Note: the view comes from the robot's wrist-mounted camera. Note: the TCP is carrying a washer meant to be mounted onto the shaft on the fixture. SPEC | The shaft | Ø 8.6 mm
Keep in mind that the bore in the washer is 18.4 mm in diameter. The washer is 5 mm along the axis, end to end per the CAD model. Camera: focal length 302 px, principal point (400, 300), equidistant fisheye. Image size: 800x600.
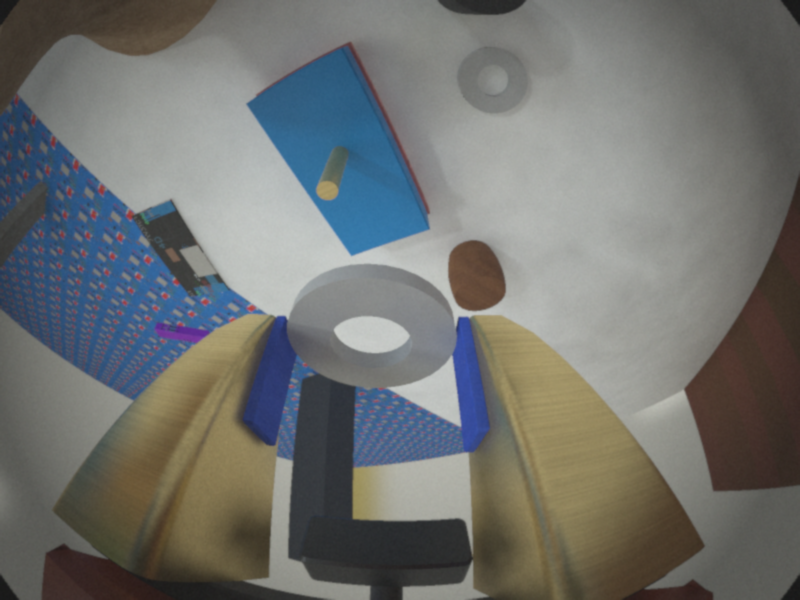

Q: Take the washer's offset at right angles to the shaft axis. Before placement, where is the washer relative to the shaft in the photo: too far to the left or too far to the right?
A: It's too far to the right.
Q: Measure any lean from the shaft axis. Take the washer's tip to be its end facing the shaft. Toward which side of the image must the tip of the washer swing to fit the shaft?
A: Left
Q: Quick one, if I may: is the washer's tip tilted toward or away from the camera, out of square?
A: Away
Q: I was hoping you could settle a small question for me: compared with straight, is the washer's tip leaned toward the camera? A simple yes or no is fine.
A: No
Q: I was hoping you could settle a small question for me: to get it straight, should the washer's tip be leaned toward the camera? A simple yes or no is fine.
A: Yes
